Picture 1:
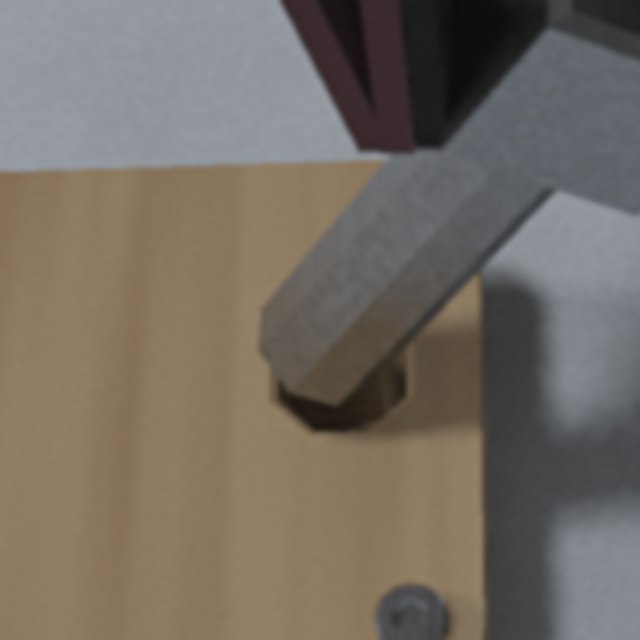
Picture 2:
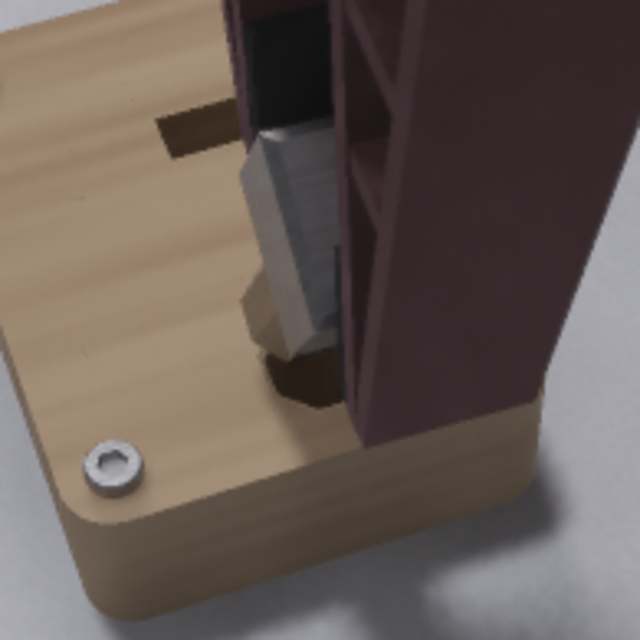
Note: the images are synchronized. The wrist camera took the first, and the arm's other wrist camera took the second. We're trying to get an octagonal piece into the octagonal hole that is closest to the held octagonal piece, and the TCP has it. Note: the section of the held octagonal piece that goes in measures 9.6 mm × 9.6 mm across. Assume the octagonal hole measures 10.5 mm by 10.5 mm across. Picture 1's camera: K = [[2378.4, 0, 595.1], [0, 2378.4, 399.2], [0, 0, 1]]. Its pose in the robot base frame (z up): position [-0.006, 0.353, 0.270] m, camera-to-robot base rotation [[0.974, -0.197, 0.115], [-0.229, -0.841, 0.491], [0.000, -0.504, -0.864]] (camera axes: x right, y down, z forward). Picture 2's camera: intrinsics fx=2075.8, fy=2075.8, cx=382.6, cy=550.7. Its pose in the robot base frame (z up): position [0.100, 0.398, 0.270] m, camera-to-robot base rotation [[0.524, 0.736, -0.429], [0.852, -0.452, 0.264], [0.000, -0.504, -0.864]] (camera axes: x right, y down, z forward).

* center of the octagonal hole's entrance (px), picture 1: (342, 371)
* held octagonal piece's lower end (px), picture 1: (316, 346)
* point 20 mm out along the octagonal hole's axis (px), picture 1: (317, 232)
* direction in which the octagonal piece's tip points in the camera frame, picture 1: [-0.50, 0.45, 0.74]
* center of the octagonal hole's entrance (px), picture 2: (321, 358)
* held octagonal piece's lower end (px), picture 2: (294, 308)
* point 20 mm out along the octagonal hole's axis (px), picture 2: (315, 227)
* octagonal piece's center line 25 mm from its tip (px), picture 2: (333, 266)
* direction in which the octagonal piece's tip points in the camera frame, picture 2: [-0.17, 0.03, 0.99]
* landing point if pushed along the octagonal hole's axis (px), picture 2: (297, 354)
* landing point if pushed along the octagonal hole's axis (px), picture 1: (325, 393)
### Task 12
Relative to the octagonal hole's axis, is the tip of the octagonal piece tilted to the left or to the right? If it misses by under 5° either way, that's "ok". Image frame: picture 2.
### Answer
left
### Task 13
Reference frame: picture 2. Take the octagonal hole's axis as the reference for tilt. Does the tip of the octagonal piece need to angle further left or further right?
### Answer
Further right
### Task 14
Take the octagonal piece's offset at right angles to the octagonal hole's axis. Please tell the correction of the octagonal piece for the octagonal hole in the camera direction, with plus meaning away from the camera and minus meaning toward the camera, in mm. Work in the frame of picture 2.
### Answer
-1 mm
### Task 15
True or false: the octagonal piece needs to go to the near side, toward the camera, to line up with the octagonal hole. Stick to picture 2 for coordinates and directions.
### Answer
True
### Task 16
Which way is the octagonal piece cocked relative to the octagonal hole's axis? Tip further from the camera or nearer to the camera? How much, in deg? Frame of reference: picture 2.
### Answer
further, 29°
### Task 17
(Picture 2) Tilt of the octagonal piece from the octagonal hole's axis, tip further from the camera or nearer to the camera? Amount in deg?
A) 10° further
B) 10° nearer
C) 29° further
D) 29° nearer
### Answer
C
